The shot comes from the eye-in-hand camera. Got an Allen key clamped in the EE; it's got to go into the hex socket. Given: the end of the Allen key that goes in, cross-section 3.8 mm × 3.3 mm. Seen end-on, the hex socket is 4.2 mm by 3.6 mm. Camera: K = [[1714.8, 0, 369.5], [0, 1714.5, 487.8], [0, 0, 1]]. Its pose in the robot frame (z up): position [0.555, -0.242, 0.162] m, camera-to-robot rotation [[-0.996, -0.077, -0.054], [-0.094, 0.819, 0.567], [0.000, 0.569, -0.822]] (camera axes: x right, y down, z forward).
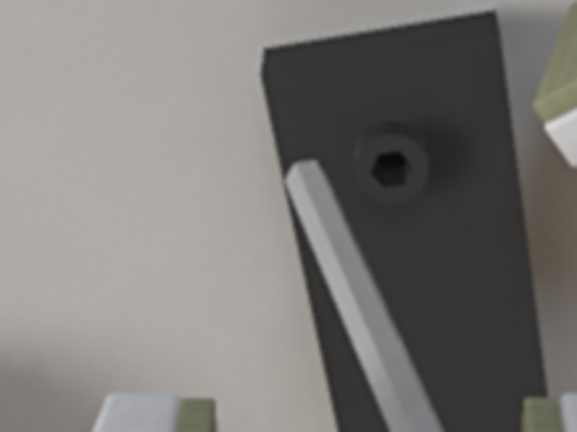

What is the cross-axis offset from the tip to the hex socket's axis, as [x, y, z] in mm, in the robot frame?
[-8.2, 4.0, 0.0]
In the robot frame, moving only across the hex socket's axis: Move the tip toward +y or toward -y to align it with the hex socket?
+y
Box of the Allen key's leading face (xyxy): [285, 159, 324, 193]
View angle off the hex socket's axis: 24 deg
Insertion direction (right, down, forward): [0.00, -0.57, 0.82]
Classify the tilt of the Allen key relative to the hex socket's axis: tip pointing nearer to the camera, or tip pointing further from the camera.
Nearer
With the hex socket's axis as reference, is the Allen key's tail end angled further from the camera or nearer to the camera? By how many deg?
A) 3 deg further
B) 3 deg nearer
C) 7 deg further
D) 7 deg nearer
C
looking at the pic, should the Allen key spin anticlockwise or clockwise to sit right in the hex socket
anticlockwise
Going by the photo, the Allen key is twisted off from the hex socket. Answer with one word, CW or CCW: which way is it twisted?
CW
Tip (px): (305, 176)
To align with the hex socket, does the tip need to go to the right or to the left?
Right
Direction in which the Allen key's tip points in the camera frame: [-0.26, -0.65, 0.71]
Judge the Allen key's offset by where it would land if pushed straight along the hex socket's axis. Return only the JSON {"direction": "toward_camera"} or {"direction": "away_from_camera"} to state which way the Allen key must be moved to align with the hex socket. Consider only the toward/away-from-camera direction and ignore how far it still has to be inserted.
{"direction": "away_from_camera"}
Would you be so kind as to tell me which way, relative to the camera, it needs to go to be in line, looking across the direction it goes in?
Away from the camera
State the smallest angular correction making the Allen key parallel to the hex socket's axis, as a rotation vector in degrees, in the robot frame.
[6, 16, 0]
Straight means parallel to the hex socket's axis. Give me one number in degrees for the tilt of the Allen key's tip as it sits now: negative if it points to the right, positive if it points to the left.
+15°
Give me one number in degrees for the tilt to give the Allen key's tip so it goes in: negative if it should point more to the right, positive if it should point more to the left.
-15°
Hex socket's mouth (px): (391, 169)
